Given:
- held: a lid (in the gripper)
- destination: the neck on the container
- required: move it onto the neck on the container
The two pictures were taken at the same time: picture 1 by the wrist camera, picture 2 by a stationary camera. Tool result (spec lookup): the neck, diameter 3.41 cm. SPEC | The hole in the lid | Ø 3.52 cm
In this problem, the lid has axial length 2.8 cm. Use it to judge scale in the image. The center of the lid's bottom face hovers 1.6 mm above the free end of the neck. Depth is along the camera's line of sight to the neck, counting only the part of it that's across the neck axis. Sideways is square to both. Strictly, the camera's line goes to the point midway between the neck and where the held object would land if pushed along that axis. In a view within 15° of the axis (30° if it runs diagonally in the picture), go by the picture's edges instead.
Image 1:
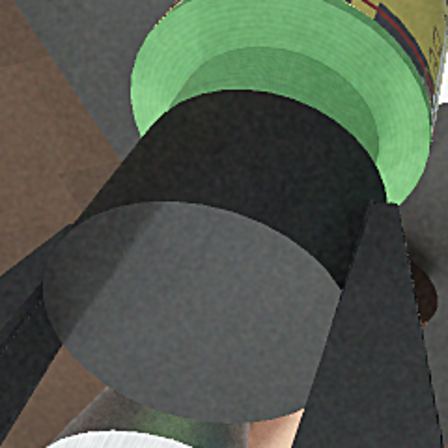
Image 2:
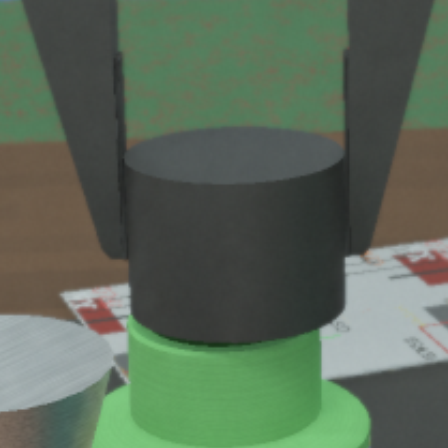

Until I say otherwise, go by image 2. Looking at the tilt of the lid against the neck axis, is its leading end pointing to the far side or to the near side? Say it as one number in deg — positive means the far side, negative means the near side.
-2
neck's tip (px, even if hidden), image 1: (252, 195)
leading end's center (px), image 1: (264, 197)
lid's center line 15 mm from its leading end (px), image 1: (234, 259)
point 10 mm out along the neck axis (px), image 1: (233, 236)
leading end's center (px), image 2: (238, 306)
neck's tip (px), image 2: (223, 316)
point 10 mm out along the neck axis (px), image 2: (222, 262)
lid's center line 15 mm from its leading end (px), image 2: (235, 225)
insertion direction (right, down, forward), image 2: [0.01, 0.95, 0.33]
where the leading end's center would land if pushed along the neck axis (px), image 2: (238, 315)
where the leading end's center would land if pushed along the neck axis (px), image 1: (267, 191)
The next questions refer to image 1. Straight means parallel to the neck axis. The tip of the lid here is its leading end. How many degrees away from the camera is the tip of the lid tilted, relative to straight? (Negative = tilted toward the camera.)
2°
